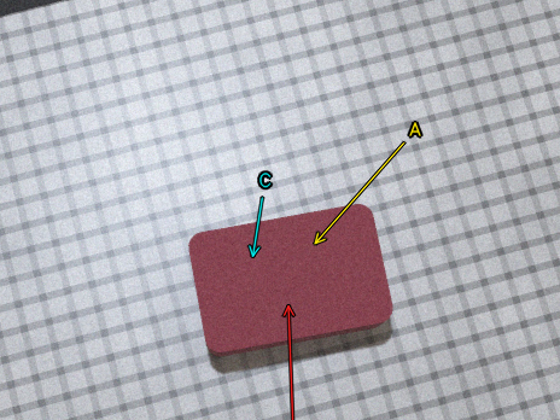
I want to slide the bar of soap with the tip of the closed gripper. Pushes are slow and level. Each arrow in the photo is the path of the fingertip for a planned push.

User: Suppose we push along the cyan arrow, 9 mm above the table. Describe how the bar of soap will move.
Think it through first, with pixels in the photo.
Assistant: The push goes from (262, 197) to (252, 256).
In the photo, it goes mostly down.
The center of mass is at (288, 281).
The push's line passes left of the center of mass.
Pushing down, left of the center of mass, turns it counterclockwise.
Answer: It slides, and turns counterclockwise by about 20° (seen from above).
